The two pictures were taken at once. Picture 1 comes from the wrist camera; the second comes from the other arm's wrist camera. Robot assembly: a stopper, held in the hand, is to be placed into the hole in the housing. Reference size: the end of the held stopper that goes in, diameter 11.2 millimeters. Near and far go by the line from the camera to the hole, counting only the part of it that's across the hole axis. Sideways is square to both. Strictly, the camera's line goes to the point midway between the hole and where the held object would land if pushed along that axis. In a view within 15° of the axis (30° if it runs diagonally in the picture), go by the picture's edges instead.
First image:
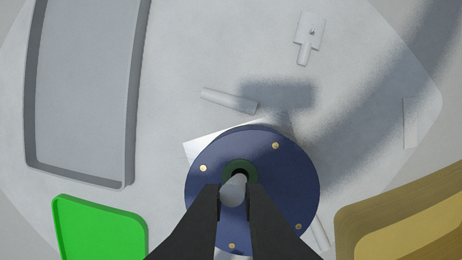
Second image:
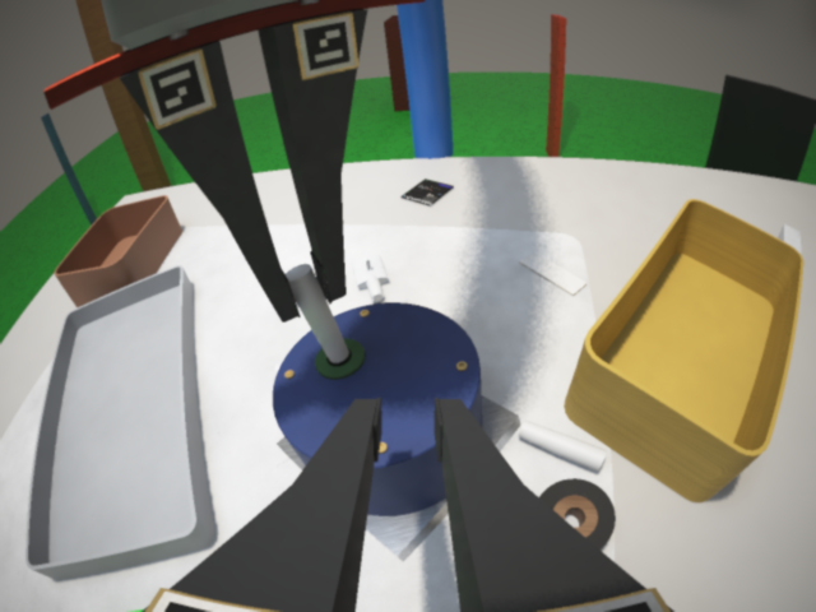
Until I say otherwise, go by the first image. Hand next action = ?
Tilt the stopper's rear end 4° right and 7° farther from the camera, pivoting on its leading end. Move the stopper 1.6 mm closer to the camera. Then push it straight in.
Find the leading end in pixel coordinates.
(239, 180)
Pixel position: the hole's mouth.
(239, 176)
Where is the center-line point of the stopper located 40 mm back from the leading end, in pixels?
(232, 192)
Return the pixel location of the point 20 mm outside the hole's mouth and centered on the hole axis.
(239, 186)
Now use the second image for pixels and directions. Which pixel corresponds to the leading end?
(339, 355)
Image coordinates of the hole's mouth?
(339, 356)
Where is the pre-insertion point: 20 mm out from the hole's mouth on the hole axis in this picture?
(326, 324)
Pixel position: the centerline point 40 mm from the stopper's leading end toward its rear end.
(302, 282)
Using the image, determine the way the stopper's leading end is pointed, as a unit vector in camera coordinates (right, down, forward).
[0.27, 0.78, 0.57]
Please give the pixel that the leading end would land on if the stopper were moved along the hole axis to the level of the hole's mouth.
(340, 358)
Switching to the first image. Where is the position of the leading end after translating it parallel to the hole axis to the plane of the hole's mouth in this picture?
(239, 179)
